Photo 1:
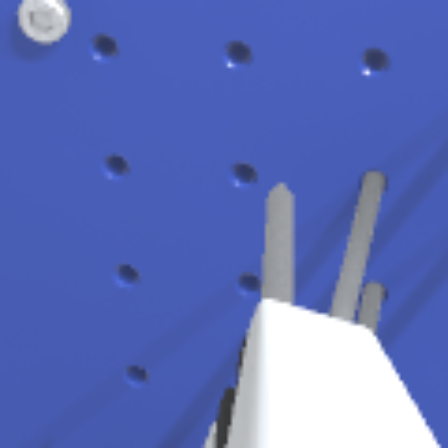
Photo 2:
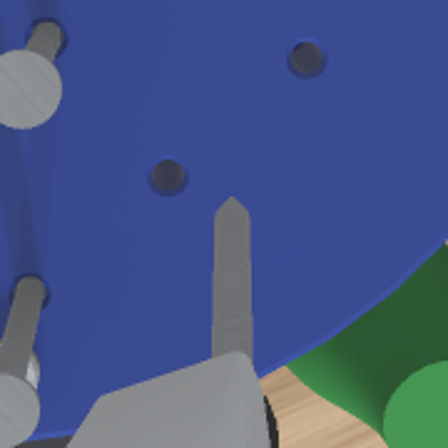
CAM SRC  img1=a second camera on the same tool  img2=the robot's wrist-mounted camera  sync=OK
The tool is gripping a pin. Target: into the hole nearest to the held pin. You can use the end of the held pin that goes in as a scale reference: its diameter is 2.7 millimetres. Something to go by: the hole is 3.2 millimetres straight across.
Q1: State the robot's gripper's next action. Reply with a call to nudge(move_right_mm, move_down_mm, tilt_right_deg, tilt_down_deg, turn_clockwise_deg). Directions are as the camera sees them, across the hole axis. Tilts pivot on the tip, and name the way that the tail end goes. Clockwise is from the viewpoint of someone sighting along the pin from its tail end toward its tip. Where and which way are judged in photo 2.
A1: nudge(-4.6, 4.1, 3, -12, 0)
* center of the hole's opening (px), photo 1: (374, 62)
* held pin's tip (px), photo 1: (281, 184)
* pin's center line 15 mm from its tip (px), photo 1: (278, 245)
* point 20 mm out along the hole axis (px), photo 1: (353, 133)
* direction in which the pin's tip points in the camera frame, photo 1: [-0.05, -0.34, 0.94]
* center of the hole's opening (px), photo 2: (168, 176)
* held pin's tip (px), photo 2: (232, 198)
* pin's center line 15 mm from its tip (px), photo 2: (232, 280)
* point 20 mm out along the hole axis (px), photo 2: (171, 218)
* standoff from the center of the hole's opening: 32.2 mm
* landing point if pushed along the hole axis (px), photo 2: (214, 134)
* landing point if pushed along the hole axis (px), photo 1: (326, 61)
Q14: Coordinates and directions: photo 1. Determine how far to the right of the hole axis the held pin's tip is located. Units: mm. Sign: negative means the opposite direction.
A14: -5.9
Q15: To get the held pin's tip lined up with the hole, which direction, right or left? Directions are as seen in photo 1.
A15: right
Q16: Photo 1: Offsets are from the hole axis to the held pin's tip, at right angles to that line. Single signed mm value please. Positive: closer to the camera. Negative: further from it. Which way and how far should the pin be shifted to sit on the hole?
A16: 2.0
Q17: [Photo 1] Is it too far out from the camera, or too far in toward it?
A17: Too far out from the camera, 2.0 mm.
